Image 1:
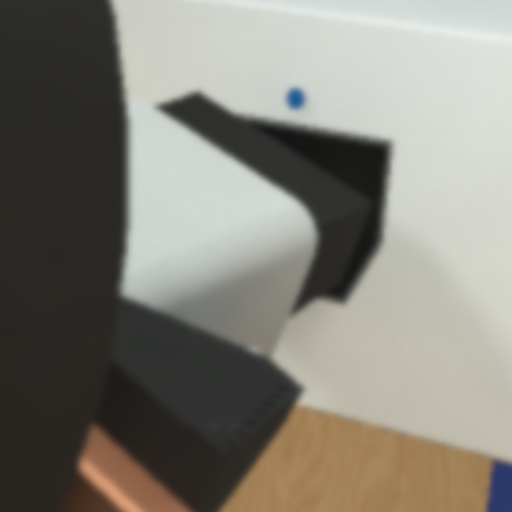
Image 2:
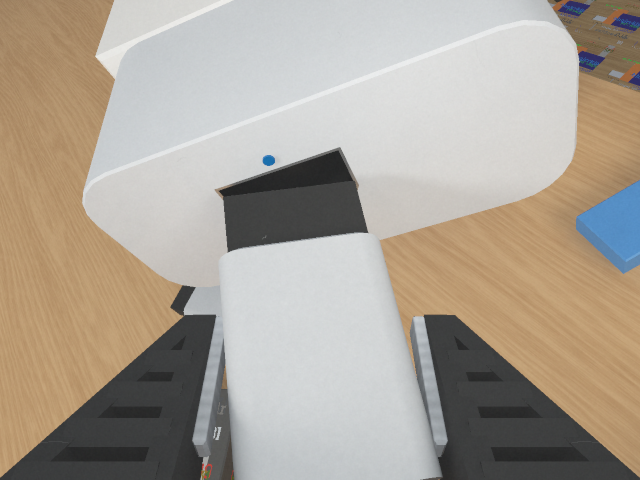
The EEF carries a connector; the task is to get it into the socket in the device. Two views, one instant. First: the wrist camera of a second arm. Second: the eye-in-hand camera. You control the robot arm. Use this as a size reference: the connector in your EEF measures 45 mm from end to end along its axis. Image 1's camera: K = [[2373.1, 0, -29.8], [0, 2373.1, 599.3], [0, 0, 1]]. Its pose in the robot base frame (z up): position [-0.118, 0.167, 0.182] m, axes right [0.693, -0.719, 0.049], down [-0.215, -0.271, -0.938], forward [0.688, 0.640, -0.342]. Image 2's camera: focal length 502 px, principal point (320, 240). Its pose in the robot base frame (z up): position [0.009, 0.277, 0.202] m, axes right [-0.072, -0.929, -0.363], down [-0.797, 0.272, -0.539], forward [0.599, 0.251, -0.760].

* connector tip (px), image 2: (291, 213)
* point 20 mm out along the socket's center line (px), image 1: (153, 229)
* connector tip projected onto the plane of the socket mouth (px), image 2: (290, 201)
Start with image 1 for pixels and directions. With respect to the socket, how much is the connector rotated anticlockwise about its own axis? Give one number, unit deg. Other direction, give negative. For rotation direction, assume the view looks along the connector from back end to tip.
-22
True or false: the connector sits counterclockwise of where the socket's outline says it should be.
False.
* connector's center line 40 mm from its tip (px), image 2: (332, 462)
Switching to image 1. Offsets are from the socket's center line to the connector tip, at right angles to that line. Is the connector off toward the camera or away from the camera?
away from the camera
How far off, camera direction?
1.0 mm too far from the camera.
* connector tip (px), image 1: (260, 211)
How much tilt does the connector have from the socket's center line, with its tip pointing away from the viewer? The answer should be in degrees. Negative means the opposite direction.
1
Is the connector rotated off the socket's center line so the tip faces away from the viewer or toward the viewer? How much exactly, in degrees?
away, 1 degree
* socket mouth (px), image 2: (294, 198)
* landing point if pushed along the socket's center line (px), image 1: (278, 208)
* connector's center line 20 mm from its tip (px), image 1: (132, 264)
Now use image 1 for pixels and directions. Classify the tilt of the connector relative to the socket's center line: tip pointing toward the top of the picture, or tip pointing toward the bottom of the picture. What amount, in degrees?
up, 8 degrees
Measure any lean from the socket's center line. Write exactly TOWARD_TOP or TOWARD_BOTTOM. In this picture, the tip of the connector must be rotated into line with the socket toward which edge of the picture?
TOWARD_BOTTOM
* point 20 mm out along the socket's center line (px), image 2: (300, 297)
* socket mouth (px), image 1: (286, 207)
